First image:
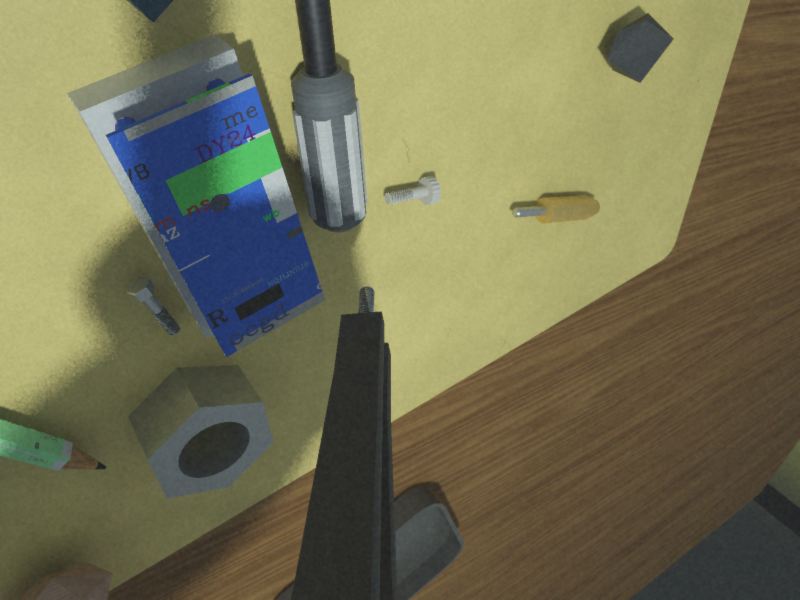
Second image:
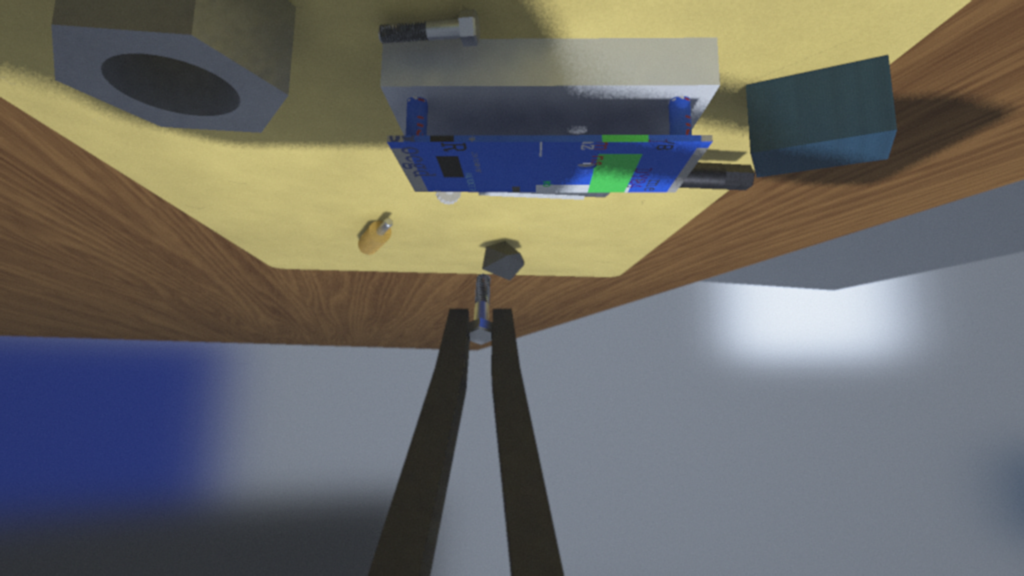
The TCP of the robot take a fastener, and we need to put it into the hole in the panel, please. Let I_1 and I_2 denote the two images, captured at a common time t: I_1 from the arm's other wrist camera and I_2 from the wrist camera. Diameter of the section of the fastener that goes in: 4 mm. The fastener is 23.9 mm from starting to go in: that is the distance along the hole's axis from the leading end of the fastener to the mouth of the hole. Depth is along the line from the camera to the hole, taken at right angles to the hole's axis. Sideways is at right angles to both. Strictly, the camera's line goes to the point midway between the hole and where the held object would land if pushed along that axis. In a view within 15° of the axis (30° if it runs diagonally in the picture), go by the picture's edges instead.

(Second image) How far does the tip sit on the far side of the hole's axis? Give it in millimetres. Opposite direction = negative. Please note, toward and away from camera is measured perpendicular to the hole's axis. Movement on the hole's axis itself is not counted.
22
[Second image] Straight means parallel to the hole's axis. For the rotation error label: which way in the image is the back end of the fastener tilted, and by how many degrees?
Right, 2°
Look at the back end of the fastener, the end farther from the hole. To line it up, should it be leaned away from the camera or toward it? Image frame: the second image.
Away
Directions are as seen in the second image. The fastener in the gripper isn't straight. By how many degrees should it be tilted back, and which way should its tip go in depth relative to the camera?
35°, tip toward the camera
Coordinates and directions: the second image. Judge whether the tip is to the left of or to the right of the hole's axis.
left
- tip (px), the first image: (367, 291)
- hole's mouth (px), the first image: (221, 205)
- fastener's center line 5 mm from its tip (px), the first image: (366, 304)
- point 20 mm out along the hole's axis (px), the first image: (256, 245)
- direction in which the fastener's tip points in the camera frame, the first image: [0.00, -0.71, 0.71]
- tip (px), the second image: (483, 278)
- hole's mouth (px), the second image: (586, 168)
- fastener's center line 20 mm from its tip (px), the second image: (480, 332)
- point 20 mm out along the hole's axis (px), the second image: (587, 246)
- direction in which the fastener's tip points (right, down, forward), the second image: [0.00, -0.71, 0.71]
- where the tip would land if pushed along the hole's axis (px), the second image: (485, 197)
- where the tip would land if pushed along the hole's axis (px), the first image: (322, 246)
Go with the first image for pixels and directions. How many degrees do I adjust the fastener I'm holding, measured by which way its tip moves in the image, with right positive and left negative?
-32°
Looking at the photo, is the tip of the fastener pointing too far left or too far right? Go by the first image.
It's pointing too far right.
